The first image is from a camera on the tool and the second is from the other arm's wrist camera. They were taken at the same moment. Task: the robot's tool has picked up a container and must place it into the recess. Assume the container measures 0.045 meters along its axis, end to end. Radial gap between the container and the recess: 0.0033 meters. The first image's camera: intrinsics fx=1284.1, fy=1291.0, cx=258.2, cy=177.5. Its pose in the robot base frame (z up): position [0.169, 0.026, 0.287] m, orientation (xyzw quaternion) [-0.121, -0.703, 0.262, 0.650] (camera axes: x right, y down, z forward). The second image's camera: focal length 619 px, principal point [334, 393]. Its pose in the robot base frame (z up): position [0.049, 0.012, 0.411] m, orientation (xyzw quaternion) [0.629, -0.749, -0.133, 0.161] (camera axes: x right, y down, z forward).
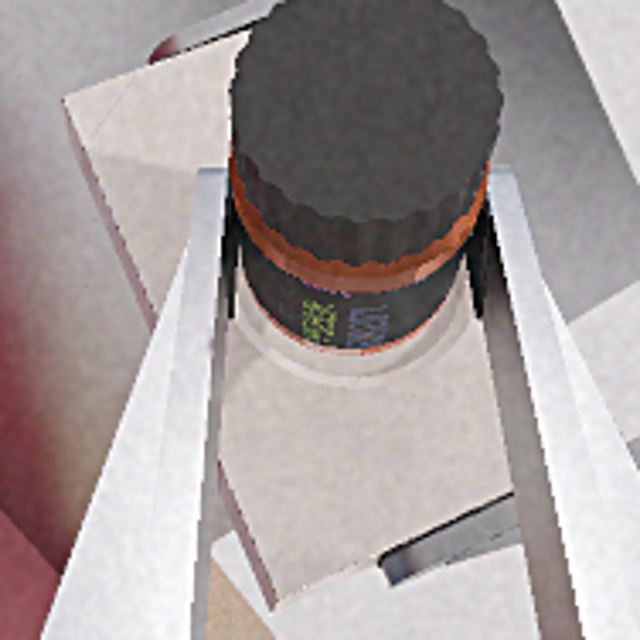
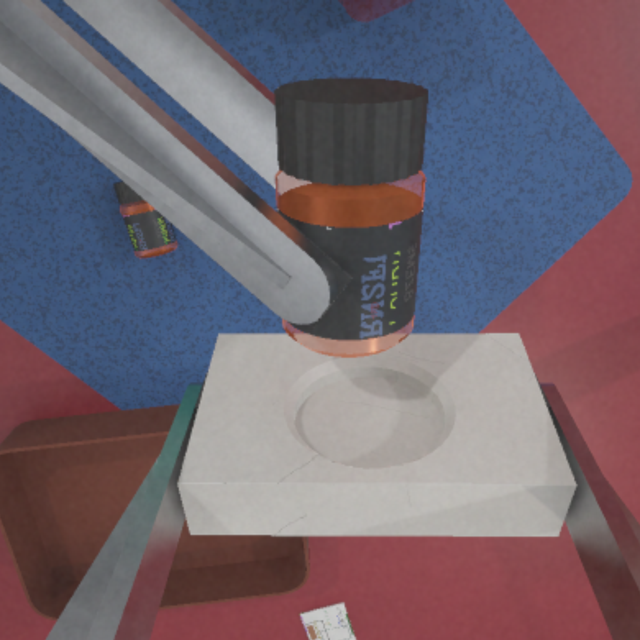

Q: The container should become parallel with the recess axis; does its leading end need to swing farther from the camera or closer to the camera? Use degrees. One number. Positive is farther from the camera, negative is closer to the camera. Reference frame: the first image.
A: -3
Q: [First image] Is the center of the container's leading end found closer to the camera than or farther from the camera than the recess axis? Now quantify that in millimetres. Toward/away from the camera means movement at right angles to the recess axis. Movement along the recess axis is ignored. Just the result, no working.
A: 7 mm closer
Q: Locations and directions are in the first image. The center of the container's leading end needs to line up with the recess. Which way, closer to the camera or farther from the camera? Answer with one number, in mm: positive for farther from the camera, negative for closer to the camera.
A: 7
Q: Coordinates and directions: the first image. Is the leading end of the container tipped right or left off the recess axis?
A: Right
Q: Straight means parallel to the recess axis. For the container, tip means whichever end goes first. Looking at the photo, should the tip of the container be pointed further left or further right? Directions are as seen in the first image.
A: It should be pointed further left.
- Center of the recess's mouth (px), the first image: [350, 256]
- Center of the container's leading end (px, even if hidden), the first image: [348, 255]
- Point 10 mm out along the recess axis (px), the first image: [358, 229]
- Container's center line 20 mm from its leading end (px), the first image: [354, 195]
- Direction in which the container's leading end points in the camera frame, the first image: [0.03, 0.39, 0.92]
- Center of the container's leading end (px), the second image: [347, 328]
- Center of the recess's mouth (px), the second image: [369, 405]
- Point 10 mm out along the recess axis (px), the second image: [370, 369]
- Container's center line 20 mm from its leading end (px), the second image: [349, 235]
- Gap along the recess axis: 17 mm
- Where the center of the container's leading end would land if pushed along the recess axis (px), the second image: [347, 391]
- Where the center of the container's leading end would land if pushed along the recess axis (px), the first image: [333, 299]
